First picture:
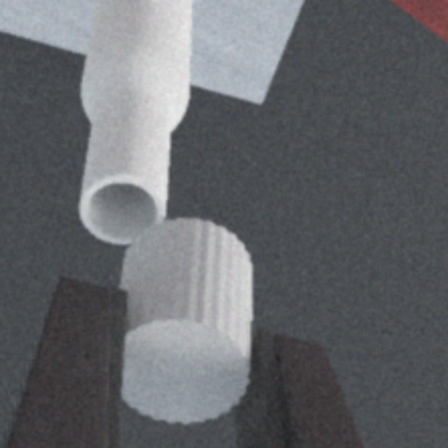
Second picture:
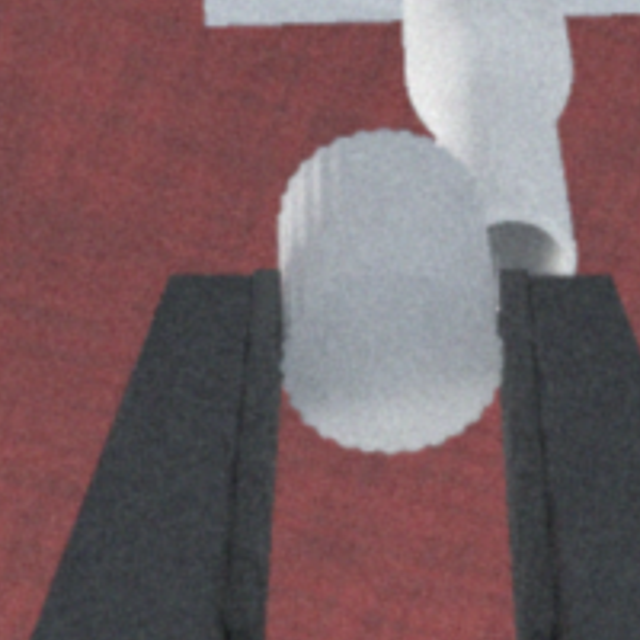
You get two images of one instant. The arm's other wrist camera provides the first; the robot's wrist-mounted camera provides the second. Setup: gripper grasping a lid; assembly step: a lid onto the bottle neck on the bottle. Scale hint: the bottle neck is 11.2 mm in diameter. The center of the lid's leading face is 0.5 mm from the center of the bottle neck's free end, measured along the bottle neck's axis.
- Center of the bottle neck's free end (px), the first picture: [122, 210]
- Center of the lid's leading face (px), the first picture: [187, 268]
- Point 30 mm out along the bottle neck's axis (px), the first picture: [104, 382]
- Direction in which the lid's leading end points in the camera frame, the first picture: [0.06, -0.45, 0.89]
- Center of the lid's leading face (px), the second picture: [382, 215]
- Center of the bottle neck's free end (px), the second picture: [510, 264]
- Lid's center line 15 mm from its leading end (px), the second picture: [390, 334]
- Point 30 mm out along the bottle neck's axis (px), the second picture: [541, 539]
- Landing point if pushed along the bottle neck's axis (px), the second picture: [382, 211]
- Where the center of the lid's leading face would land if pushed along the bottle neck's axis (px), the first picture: [187, 266]
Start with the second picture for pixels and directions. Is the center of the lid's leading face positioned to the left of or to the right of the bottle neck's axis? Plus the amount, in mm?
Left, 10.6 mm
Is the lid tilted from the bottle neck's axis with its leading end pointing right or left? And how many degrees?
Left, 2°
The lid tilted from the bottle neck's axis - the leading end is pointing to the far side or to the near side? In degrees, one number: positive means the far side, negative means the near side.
2
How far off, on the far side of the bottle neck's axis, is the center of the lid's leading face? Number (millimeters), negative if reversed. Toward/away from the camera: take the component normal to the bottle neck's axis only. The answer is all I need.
-6.4
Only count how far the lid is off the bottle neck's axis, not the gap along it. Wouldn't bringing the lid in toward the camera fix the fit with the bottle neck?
No
